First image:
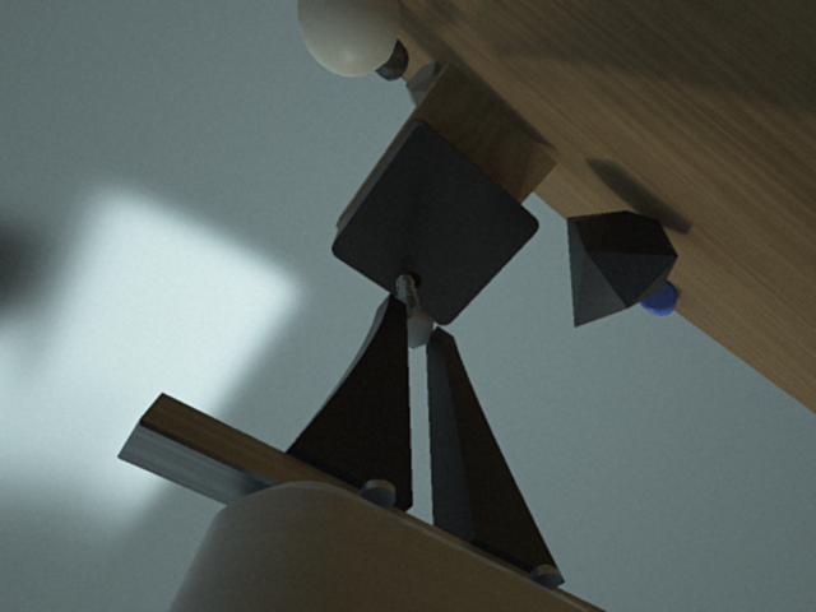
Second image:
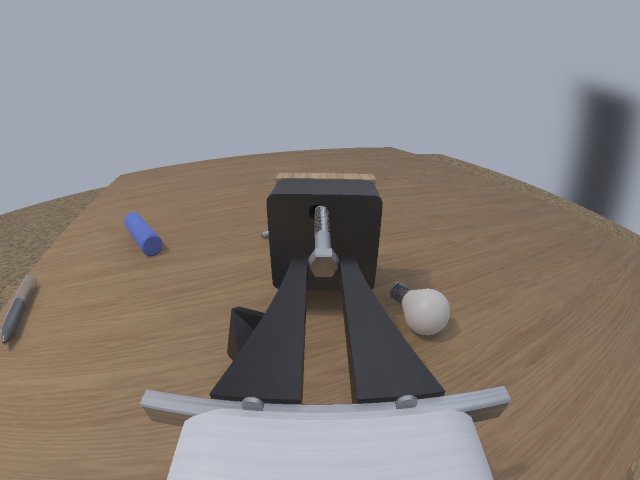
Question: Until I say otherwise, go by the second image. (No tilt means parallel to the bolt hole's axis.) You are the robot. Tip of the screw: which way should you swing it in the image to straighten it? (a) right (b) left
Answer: a
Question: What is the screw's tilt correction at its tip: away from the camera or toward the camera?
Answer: The tip needs 6° away from the camera.
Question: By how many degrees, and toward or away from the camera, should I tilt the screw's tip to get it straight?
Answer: 6 degrees, away from the camera.
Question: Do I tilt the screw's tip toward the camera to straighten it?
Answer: No.
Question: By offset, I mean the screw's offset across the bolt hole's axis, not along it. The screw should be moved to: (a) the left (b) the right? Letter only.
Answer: a
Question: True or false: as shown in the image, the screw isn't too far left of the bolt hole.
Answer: True
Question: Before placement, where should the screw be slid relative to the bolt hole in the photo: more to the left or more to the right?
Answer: It should be slid more to the left.
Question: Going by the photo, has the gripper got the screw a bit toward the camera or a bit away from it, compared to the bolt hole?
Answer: A bit toward the camera, 1.6 mm.
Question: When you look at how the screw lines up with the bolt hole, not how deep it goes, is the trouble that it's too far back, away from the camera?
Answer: No
